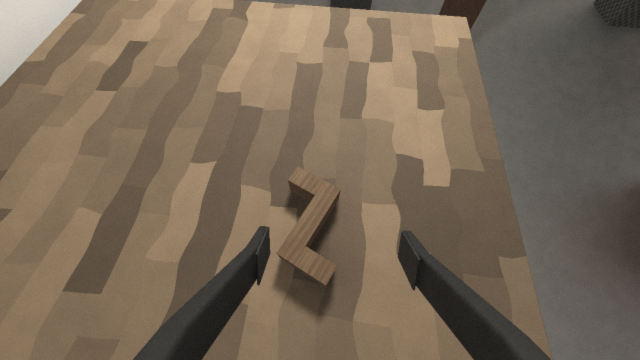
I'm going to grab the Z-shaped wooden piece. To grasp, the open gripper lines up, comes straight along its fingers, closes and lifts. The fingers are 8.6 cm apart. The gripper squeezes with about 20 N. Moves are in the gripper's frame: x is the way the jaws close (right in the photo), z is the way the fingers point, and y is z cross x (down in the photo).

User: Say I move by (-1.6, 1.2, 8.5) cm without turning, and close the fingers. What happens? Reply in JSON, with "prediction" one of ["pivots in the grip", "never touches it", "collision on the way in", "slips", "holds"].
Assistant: {"prediction": "never touches it"}

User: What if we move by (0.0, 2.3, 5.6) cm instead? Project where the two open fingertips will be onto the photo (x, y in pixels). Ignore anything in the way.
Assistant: (283, 229) and (378, 232)

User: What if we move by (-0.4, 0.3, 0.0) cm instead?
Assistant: (264, 244) and (393, 248)

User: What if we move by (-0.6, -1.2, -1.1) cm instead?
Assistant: (255, 232) and (397, 237)

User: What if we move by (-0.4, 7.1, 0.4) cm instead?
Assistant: (269, 318) and (380, 321)
